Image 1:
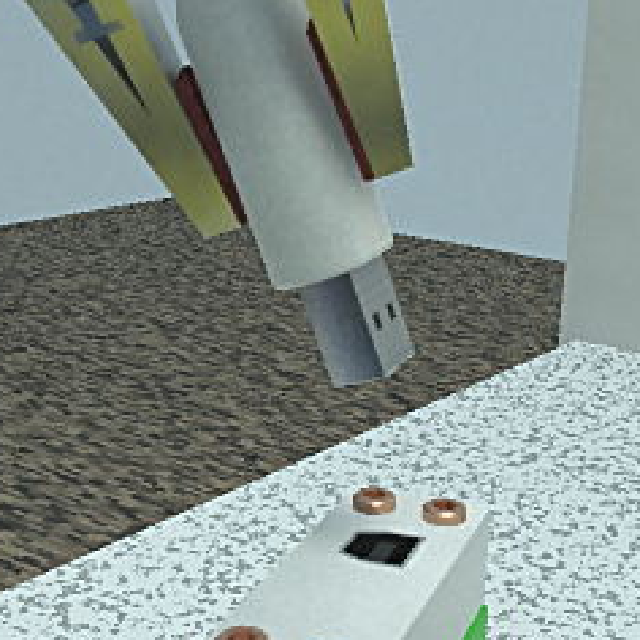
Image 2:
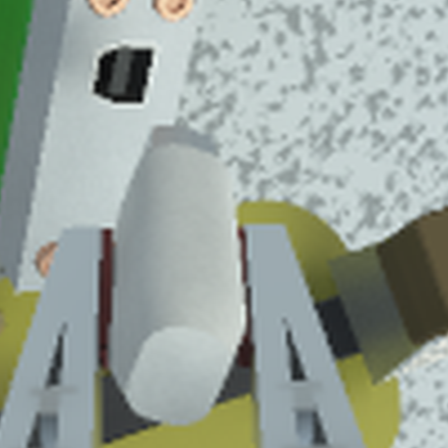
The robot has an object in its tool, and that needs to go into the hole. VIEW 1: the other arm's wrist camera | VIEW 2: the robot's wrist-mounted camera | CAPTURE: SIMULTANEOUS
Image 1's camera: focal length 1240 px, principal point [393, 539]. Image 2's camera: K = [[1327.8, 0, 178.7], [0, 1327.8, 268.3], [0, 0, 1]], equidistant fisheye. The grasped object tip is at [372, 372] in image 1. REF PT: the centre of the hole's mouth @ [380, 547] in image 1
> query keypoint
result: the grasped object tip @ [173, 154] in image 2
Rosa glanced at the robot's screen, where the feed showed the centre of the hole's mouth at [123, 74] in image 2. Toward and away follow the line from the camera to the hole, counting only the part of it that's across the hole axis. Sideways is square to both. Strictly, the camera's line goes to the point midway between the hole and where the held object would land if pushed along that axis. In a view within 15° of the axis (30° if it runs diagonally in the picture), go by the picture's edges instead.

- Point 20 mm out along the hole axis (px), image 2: [178, 140]
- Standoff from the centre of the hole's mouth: 22 mm
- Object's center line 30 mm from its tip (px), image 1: [276, 98]
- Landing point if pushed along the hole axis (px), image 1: [368, 549]

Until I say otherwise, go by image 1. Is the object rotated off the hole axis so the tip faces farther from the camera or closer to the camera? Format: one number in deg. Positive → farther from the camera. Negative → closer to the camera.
-4.8

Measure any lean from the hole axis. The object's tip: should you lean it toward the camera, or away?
away

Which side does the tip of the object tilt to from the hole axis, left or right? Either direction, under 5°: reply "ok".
Right
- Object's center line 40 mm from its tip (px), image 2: [177, 345]

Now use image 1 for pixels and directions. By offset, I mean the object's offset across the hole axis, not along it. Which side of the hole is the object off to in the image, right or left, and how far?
Left, 1 mm
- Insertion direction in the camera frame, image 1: [-0.03, 0.91, 0.42]
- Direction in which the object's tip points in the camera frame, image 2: [-0.01, -0.52, 0.85]

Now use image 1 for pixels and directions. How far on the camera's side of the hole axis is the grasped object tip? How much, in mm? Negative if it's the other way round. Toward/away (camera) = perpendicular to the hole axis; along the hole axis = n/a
1
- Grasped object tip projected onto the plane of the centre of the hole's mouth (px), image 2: [113, 82]

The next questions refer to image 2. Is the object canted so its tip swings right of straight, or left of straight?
Right

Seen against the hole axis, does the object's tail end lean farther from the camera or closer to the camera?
Closer

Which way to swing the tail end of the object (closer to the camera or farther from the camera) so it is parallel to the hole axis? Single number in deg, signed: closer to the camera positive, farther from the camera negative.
-14.2
